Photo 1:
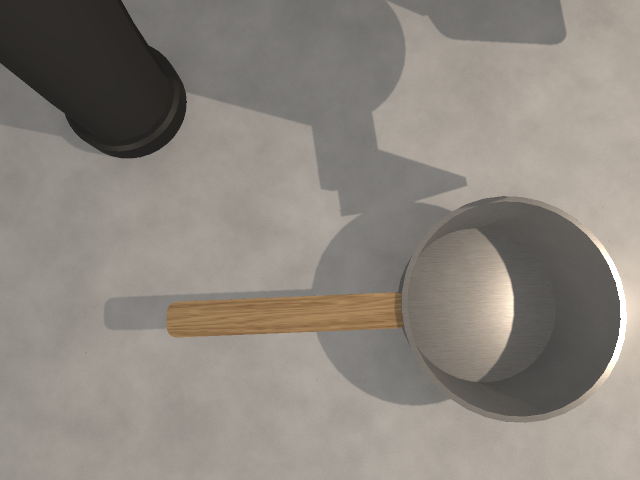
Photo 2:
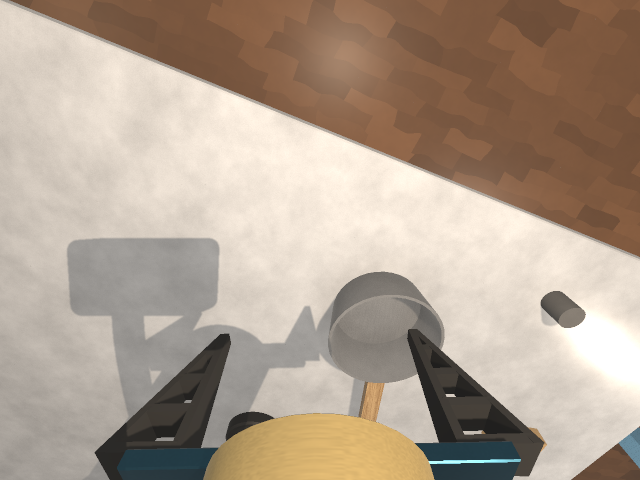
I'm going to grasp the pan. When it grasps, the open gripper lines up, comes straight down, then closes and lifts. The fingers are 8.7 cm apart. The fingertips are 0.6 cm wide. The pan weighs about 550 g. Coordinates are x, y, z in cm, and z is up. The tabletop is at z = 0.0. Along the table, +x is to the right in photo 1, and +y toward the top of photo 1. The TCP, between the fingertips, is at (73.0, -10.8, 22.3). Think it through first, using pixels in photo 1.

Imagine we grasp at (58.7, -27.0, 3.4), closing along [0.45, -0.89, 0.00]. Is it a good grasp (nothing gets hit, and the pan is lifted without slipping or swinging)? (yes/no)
Open fingertips: (480, 345) and (548, 469)
Their height above the table: 3.4 cm
Way in: clear.
The fingers overlap it by 2.7 cm from their tips.
Width at the pads: 1.1 cm
Once gripped, the pads press on it about 15° from head-on.
Weight: about 550 g
Center of mass: (475, 304), 6.6 cm horizontally from the middle of where it's gripped
That's more twist than the pads can resist.
Answer: no
